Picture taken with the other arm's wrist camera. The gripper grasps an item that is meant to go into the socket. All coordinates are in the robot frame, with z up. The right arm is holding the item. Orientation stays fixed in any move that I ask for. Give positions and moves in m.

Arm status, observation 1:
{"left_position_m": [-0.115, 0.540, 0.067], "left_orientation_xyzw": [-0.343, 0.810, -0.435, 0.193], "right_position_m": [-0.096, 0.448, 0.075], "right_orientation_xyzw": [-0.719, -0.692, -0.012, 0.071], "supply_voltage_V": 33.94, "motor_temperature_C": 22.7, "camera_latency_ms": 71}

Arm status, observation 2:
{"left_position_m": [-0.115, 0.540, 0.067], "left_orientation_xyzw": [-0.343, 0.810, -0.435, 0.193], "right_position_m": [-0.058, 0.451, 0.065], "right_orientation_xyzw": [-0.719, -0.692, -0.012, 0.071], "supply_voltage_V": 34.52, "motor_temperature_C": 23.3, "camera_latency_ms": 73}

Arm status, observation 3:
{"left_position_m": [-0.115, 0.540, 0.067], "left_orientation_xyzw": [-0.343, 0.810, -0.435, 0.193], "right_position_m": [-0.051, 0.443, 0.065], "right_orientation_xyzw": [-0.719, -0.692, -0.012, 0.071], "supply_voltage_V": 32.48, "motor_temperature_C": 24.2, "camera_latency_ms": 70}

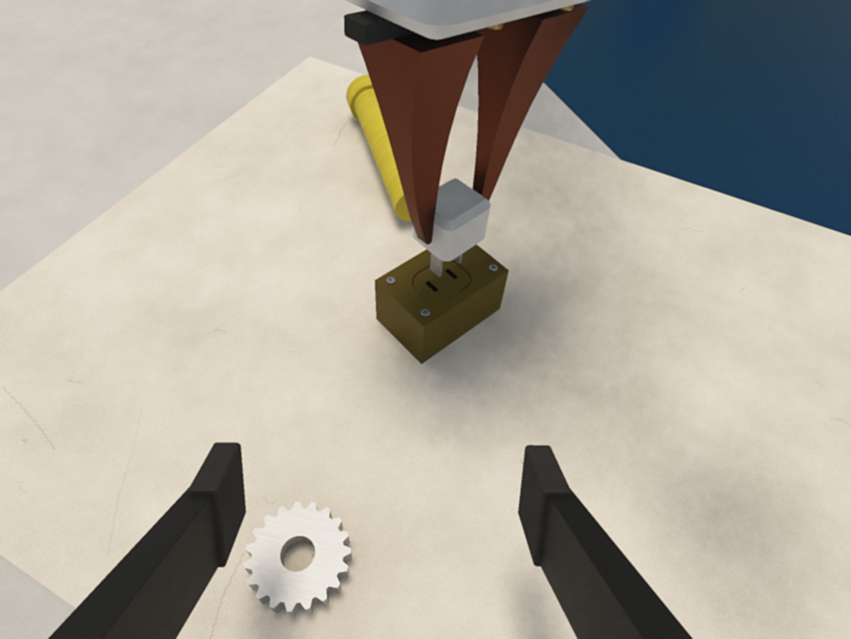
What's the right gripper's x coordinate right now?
-0.051
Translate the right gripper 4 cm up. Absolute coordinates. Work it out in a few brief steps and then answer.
Now at [-0.051, 0.443, 0.065]
Move by [0.000, 0.000, 0.040]
x: -0.051 + 0.000 = -0.051
y: 0.443 + 0.000 = 0.443
z: 0.065 + 0.040 = 0.105
Answer: [-0.051, 0.443, 0.105]
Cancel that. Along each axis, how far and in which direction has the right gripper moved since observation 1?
[0.045, -0.005, -0.010]
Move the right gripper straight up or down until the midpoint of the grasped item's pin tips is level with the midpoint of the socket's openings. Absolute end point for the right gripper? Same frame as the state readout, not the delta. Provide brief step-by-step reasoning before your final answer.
Now at [-0.051, 0.443, 0.065]
Move by [0.000, 0.000, -0.009]
x: -0.051 + 0.000 = -0.051
y: 0.443 + 0.000 = 0.443
z: 0.065 - 0.009 = 0.056
Answer: [-0.051, 0.443, 0.056]
